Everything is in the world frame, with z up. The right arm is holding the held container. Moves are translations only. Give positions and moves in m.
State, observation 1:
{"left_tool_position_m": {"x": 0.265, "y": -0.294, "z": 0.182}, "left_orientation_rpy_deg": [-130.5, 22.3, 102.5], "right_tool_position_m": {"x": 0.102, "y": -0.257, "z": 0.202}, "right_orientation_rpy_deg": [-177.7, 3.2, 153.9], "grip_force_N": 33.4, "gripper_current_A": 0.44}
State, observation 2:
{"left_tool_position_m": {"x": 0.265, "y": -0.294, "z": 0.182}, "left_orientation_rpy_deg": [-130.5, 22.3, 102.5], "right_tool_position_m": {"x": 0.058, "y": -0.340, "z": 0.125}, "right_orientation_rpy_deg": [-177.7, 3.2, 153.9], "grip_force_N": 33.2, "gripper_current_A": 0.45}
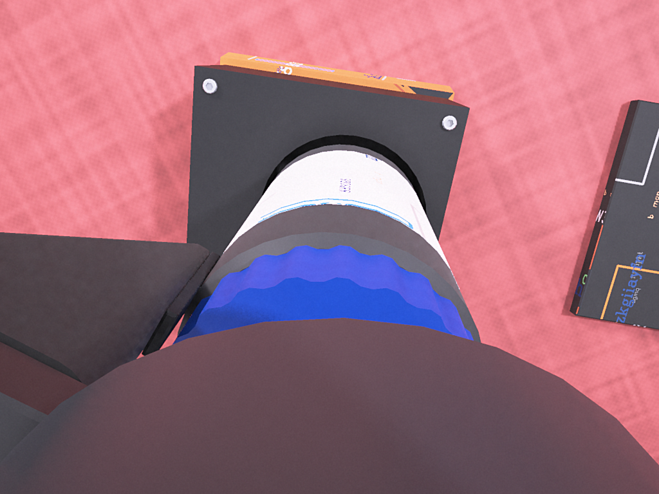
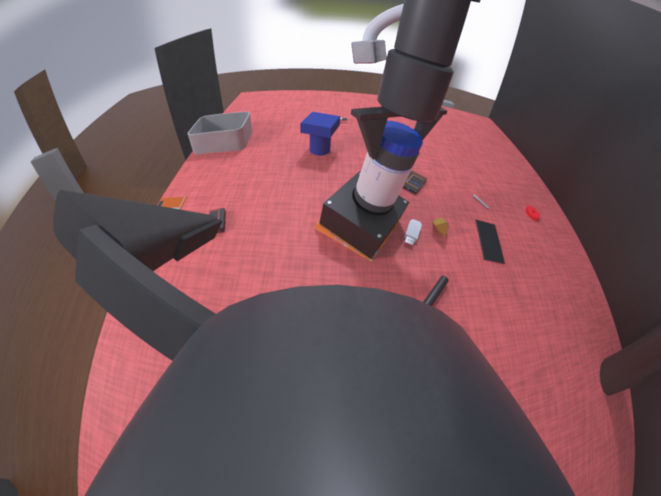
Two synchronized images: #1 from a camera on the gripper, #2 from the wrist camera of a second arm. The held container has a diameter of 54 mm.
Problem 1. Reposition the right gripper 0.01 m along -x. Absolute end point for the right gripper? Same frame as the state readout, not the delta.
{"x": 0.048, "y": -0.340, "z": 0.125}
